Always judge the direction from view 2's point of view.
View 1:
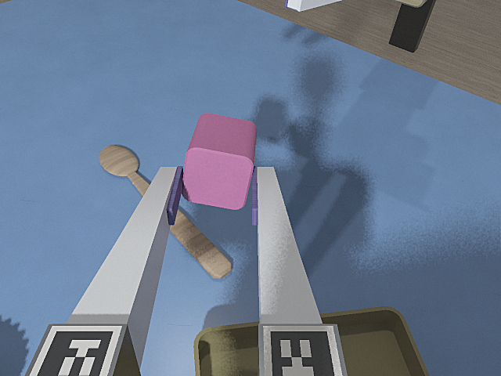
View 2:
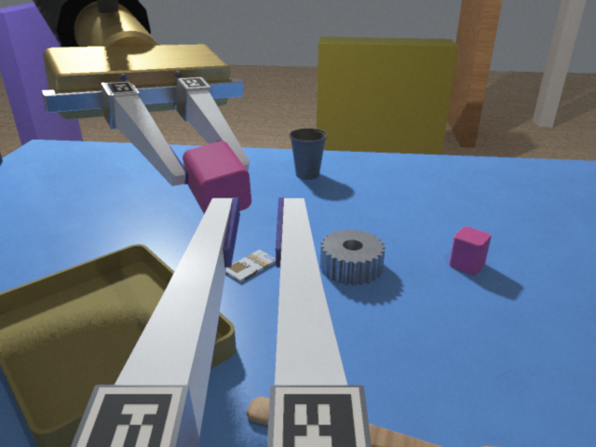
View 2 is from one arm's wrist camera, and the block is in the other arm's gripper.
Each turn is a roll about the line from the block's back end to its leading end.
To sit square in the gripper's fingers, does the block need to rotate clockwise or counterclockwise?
clockwise
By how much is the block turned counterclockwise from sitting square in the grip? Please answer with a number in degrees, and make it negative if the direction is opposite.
+11
